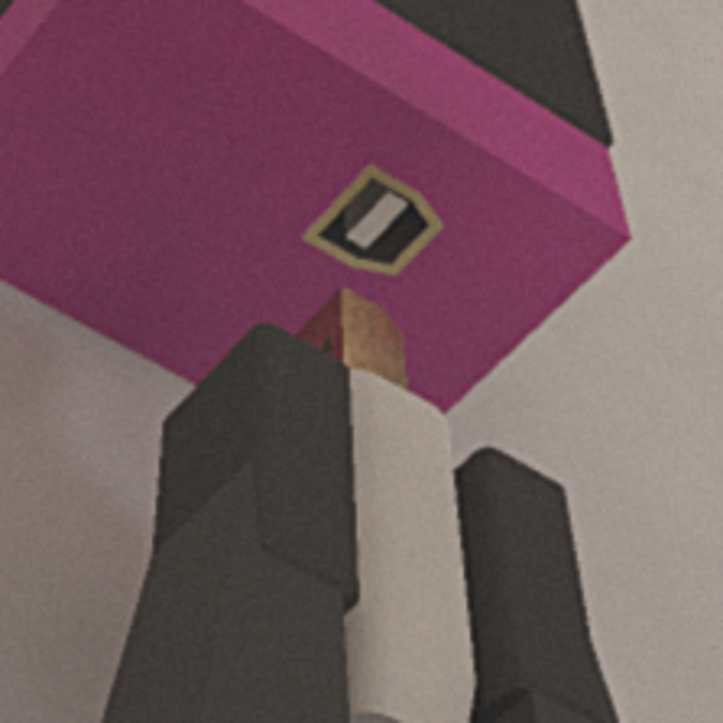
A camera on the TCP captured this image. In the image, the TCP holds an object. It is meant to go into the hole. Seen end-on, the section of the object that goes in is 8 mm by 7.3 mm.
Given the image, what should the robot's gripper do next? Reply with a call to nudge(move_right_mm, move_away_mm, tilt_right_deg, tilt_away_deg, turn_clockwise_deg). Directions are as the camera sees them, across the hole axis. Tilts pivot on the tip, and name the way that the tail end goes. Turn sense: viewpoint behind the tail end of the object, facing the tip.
nudge(3.1, -1.2, 0, 0, 1)
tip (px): (348, 332)
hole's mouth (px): (377, 225)
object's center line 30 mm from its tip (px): (360, 624)
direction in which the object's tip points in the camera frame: [0.03, -0.51, 0.86]
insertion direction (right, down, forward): [0.03, -0.51, 0.86]
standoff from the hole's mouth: 12.5 mm
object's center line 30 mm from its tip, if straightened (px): (360, 624)
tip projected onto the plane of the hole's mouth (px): (344, 237)
